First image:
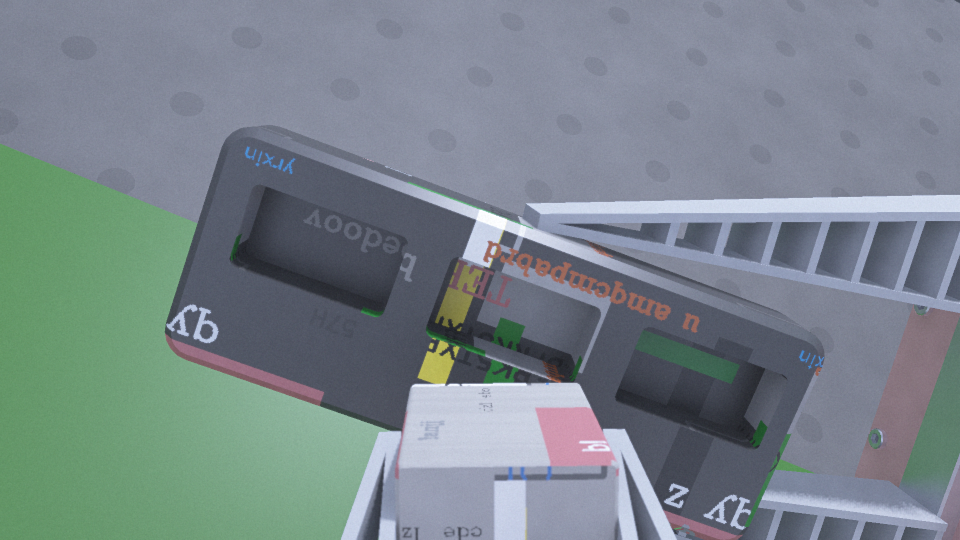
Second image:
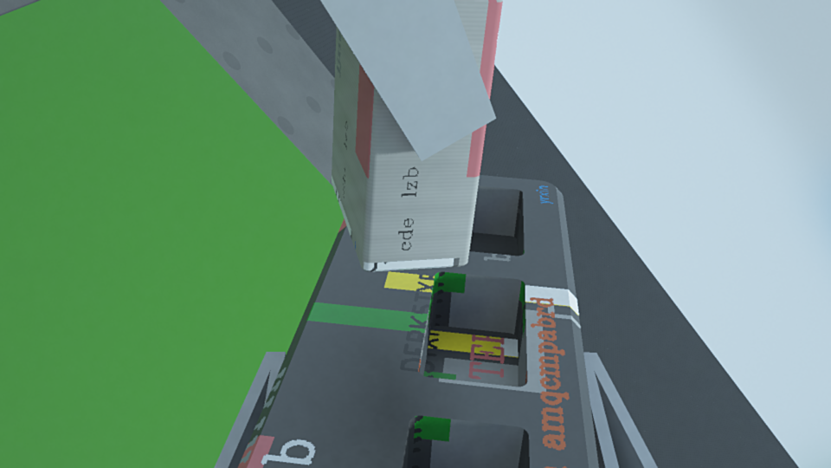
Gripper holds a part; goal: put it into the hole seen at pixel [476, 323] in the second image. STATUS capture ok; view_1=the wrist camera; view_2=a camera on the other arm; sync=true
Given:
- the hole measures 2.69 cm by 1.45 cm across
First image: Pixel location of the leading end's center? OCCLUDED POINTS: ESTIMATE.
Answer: (495, 425)
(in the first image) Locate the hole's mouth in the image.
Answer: (513, 321)
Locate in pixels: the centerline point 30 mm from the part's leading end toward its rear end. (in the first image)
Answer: (506, 507)
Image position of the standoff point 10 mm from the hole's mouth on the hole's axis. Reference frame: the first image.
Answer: (516, 337)
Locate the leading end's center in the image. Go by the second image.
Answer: (393, 221)
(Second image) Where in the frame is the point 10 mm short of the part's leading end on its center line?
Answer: (398, 153)
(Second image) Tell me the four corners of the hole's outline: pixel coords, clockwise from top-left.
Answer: (435, 270), (525, 279), (527, 388), (417, 375)
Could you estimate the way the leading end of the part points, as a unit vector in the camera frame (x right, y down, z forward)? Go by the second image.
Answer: [-0.08, 0.87, 0.48]
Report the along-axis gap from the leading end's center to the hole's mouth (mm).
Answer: 16.1 mm
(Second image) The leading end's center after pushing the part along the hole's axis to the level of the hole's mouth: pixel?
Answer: (389, 318)
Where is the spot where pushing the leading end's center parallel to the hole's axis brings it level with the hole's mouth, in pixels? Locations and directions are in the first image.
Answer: (492, 391)
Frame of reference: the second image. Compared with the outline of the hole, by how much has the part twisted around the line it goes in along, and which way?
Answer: Anticlockwise, 21°.
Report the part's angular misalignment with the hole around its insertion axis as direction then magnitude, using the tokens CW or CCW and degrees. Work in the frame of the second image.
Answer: CCW 21
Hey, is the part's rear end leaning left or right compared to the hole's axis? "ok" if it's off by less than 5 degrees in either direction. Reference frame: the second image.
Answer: ok
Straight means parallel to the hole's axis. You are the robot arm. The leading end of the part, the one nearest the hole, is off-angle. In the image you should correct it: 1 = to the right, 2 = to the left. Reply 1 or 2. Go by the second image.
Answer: 1
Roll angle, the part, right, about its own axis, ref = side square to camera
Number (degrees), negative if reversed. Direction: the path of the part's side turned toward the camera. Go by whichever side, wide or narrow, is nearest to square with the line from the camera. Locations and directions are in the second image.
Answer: 15
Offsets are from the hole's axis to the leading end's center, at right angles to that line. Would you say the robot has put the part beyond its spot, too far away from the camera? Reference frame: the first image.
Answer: Yes
